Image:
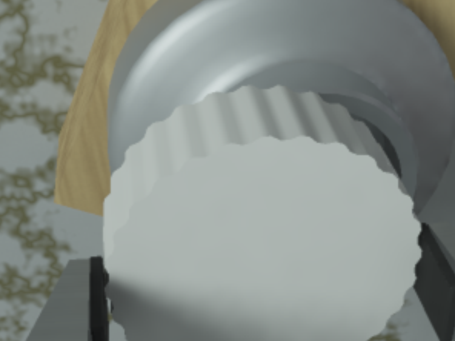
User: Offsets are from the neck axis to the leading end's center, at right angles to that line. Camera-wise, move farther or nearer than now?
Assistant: Farther
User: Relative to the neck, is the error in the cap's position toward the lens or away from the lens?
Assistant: Toward the lens
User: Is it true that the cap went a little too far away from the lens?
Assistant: No
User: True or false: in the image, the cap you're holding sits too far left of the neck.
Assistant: True
